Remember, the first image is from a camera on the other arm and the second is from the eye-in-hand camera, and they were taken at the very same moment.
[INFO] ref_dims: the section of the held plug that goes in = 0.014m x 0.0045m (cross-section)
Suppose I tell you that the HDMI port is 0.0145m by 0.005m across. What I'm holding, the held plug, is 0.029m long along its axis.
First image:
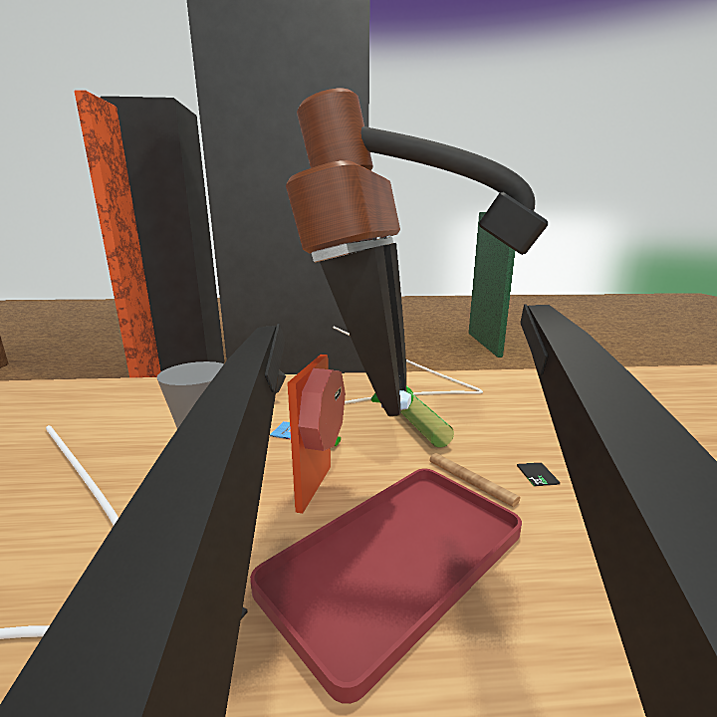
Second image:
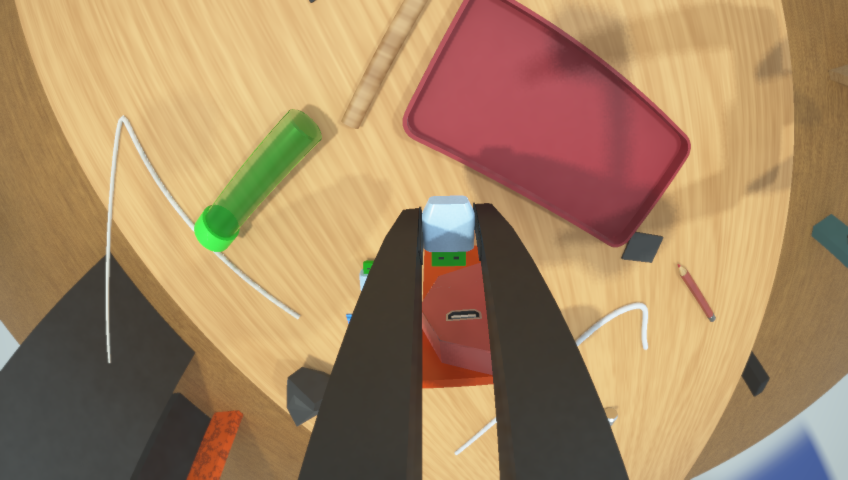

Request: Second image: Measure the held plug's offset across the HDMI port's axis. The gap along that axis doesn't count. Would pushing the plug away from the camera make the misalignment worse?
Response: Yes

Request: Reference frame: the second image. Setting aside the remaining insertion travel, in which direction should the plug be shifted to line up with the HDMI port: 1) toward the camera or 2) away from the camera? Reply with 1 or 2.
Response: 1

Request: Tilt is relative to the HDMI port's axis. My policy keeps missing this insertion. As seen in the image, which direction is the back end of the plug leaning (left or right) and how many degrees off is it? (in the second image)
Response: Right, 3 degrees
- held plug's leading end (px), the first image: (373, 397)
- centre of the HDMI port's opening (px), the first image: (337, 394)
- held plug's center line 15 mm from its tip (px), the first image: (391, 399)
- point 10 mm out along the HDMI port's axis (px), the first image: (349, 395)
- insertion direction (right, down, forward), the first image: [-0.97, -0.08, 0.24]
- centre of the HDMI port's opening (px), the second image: (463, 314)
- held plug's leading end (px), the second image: (448, 263)
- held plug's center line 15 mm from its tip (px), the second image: (448, 232)
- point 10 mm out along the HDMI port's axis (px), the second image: (462, 298)
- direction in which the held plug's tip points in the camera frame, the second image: [0.05, 0.85, 0.53]
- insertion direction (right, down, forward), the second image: [0.11, 0.85, 0.52]
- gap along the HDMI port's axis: 0.0283 m
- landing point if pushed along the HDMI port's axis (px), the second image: (452, 313)
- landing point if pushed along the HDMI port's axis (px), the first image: (339, 393)
